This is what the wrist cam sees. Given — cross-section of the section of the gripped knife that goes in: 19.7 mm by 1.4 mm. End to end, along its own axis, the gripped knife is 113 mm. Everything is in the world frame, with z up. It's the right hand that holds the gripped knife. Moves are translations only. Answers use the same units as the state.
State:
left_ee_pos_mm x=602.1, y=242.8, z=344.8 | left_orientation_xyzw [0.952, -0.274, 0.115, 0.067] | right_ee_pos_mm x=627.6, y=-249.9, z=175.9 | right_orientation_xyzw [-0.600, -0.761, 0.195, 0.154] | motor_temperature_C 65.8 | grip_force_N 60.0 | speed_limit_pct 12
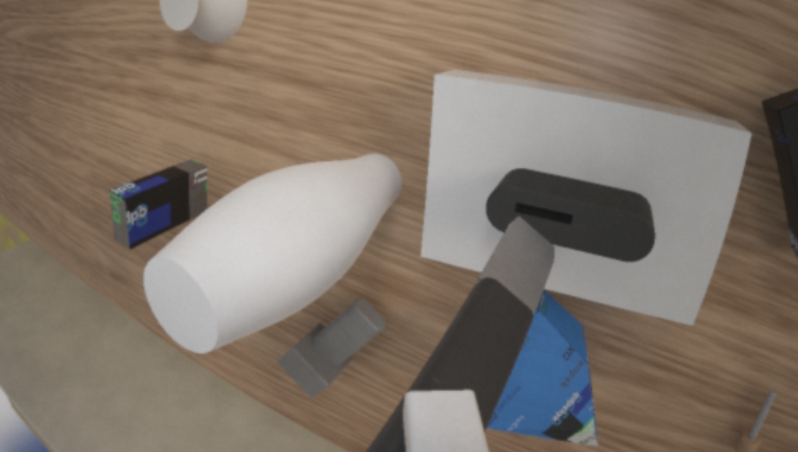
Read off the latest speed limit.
12%
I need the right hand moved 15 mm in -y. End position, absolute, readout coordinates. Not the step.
x=627.6, y=-264.9, z=175.9
